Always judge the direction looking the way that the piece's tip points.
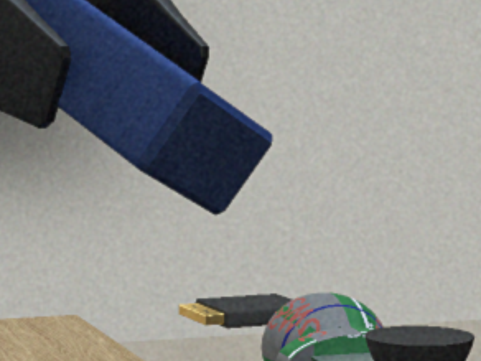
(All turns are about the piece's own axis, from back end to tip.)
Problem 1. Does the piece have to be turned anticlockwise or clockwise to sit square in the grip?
Clockwise

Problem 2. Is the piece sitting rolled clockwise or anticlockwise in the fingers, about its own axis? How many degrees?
26° anticlockwise
